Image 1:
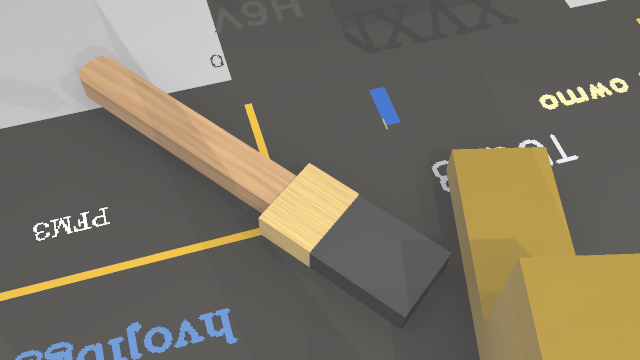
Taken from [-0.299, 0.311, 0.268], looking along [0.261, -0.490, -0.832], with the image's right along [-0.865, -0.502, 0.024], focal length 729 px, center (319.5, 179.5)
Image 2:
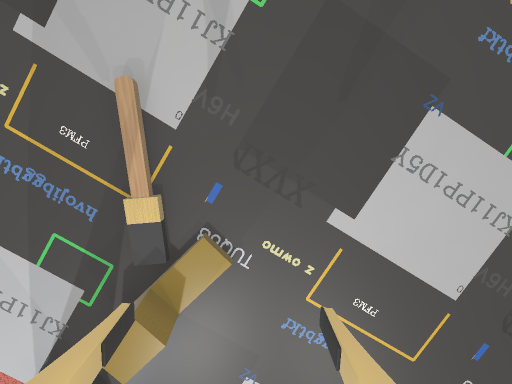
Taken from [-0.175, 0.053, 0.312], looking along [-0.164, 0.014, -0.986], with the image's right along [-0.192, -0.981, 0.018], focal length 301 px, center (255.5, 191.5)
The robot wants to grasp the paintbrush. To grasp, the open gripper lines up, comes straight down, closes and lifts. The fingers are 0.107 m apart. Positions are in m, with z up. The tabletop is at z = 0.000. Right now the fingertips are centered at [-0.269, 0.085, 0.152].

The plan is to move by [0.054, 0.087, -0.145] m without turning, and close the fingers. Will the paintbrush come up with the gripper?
Yes.
